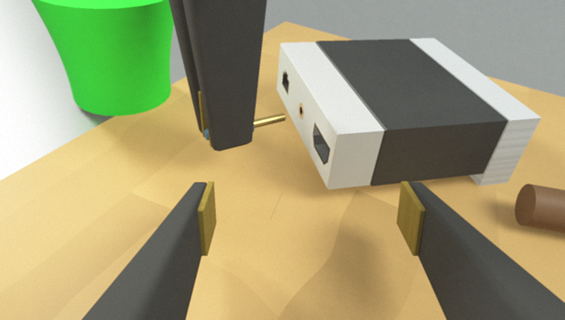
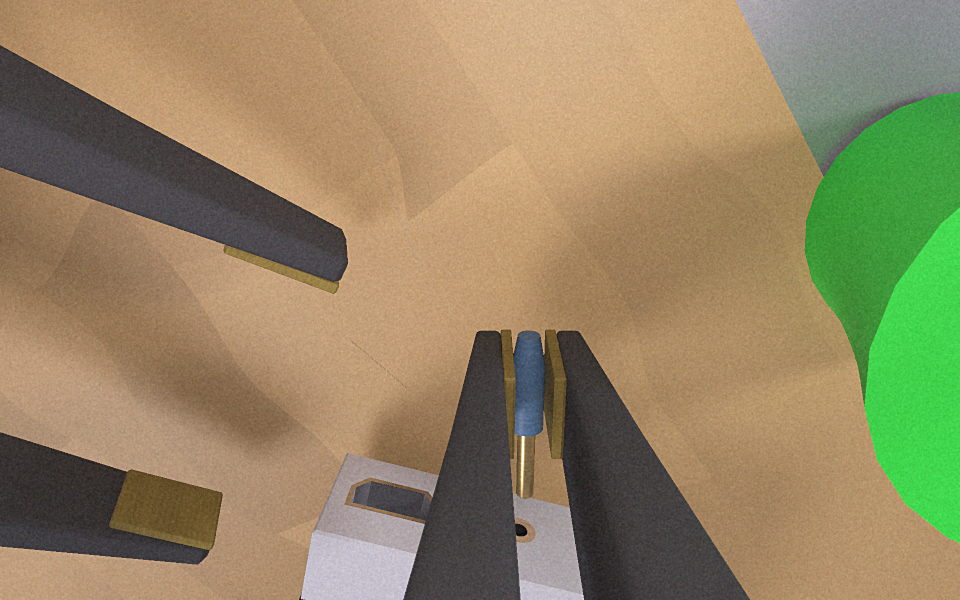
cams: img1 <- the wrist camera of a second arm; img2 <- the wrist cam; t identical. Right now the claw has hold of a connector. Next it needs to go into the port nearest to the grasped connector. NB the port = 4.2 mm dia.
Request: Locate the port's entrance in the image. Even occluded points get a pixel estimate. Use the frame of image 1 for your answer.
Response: (301, 110)

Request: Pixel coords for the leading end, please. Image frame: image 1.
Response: (284, 116)

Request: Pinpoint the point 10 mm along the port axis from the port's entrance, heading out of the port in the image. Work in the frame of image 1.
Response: (281, 112)

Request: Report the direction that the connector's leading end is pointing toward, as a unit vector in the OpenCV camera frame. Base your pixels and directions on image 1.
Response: [0.89, -0.25, 0.39]

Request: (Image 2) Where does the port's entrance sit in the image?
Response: (518, 530)

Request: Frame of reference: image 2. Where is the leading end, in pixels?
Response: (524, 495)

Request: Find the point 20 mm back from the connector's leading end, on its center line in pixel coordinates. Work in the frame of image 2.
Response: (526, 419)

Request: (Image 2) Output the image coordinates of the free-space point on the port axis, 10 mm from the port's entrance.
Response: (529, 496)

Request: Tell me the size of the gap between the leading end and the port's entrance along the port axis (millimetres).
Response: 8.4

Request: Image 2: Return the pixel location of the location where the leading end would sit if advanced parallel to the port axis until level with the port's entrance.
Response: (515, 522)

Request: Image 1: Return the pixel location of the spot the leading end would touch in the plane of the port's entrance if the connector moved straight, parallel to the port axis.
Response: (301, 115)

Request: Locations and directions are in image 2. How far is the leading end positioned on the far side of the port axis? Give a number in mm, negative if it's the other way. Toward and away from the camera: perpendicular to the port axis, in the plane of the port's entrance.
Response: 2.1

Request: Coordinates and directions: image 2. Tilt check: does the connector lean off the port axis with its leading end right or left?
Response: right
